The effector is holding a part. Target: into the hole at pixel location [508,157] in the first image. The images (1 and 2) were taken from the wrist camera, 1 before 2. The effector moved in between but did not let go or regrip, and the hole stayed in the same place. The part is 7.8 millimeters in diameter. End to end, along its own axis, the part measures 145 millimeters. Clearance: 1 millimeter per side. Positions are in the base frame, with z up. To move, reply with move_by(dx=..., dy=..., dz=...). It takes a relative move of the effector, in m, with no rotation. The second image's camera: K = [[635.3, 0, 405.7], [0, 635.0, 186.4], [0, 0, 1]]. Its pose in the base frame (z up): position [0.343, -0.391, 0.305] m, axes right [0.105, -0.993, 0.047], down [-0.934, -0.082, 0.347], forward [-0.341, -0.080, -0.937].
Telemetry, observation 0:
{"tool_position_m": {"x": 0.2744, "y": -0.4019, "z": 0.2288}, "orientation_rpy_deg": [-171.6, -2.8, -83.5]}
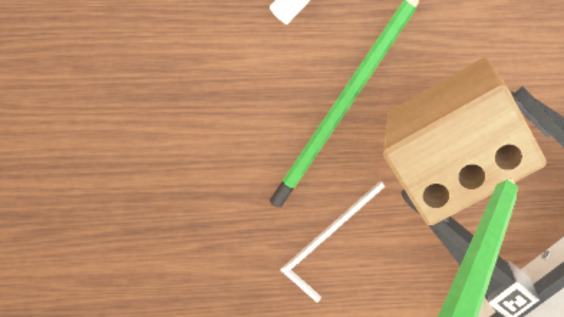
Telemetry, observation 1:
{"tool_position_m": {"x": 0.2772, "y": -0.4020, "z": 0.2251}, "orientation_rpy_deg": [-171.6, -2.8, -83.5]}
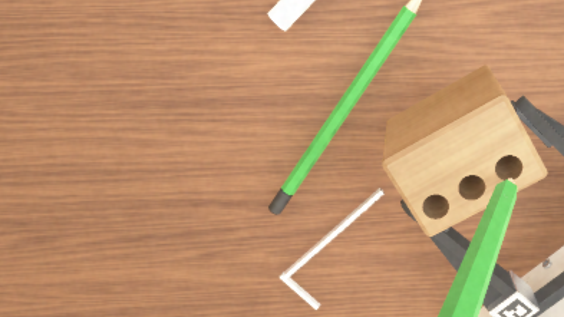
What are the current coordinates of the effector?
{"x": 0.2772, "y": -0.4020, "z": 0.2251}
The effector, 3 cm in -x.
move_by(dx=-0.0300, dy=0.0000, dz=0.0000)
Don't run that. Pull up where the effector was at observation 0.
{"x": 0.2744, "y": -0.4019, "z": 0.2288}
